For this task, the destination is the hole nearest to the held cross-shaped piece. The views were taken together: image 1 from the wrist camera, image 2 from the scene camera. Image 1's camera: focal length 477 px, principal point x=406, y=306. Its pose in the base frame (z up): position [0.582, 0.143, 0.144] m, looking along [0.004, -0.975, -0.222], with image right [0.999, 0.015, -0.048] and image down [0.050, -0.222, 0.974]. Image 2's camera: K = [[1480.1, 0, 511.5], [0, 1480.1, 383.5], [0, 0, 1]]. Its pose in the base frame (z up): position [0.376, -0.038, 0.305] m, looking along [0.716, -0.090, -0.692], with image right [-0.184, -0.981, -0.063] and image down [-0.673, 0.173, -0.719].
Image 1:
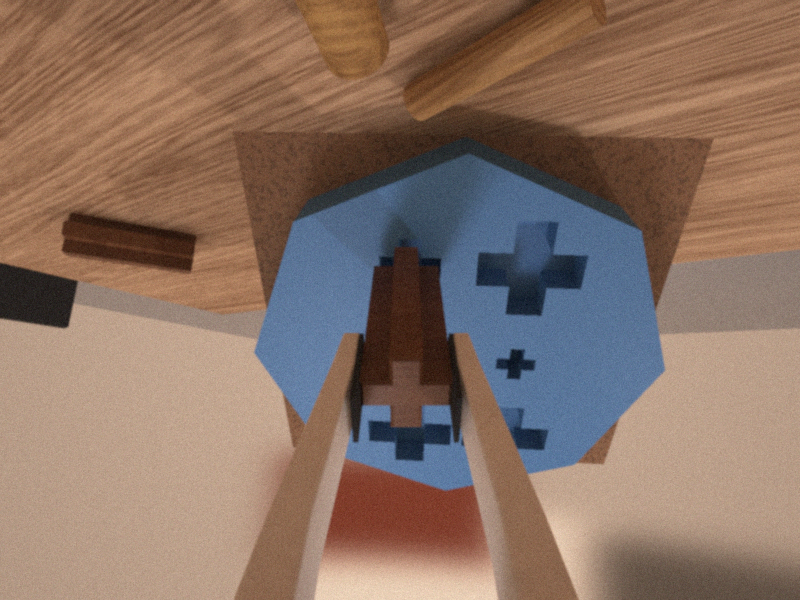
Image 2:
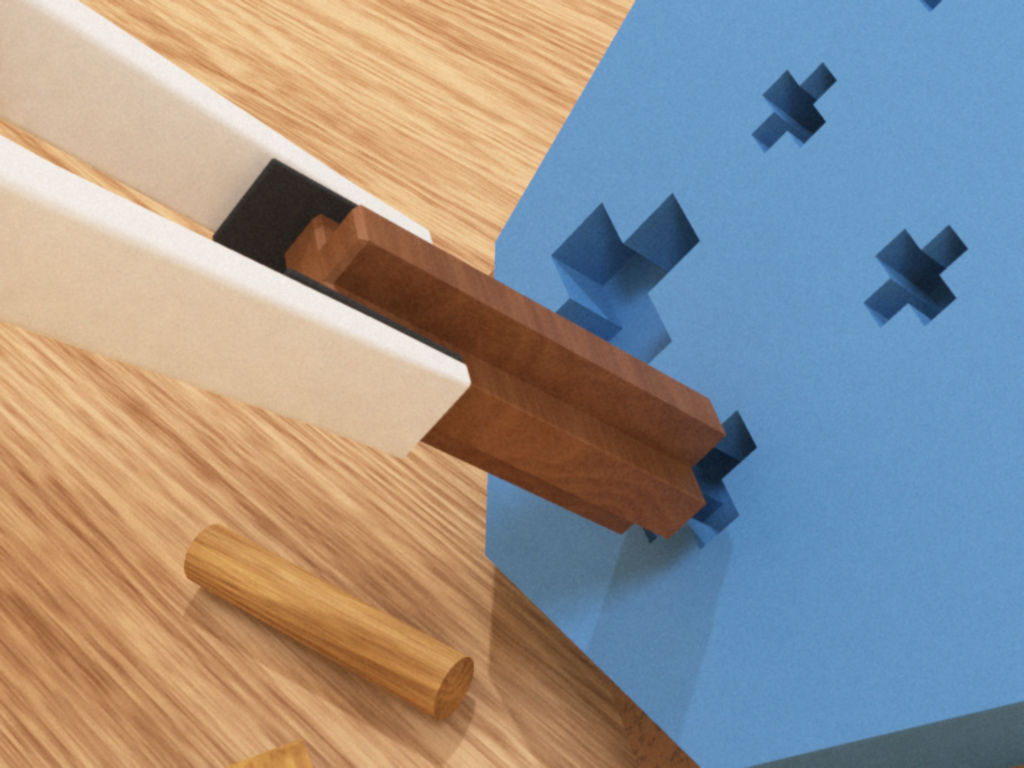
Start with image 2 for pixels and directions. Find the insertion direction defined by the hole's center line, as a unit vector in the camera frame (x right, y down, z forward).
[0.72, 0.36, 0.59]
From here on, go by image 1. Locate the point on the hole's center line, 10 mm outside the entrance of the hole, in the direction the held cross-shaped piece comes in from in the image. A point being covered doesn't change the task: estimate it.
x=408, y=276
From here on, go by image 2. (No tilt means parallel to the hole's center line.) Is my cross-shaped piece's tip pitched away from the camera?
No.
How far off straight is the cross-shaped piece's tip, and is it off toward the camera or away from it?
4°, toward the camera
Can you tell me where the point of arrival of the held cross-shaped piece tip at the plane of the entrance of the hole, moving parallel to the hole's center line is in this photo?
x=695, y=482
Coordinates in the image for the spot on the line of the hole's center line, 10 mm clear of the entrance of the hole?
x=662, y=461
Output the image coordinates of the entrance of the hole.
x=693, y=477
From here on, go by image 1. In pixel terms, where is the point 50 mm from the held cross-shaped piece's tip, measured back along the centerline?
x=406, y=328
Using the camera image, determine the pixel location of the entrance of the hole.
x=410, y=267
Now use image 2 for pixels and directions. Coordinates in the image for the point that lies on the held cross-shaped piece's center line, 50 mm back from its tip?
x=489, y=377
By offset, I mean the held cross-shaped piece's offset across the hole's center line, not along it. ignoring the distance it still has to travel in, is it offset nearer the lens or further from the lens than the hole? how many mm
nearer the lens, 1.3 mm
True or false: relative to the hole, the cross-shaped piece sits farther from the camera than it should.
False
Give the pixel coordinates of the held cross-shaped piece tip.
x=669, y=469
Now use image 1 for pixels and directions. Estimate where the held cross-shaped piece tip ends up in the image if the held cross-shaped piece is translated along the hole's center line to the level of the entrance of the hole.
x=407, y=267
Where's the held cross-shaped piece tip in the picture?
x=406, y=275
